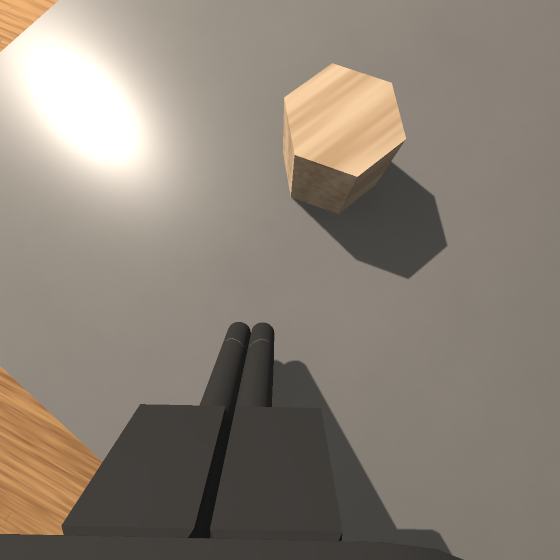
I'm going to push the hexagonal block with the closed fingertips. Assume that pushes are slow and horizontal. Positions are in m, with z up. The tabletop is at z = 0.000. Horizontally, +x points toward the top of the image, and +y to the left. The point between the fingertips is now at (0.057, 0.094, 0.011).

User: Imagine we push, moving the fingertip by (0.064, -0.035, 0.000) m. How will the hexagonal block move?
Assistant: It slides, and turns counterclockwise by about 20° (seen from above).

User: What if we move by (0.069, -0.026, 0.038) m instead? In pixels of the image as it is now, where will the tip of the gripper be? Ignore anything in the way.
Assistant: (335, 100)

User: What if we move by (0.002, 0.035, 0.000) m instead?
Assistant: (157, 338)

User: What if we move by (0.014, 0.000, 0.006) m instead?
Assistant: (250, 306)

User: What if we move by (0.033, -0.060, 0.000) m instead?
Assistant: (408, 257)
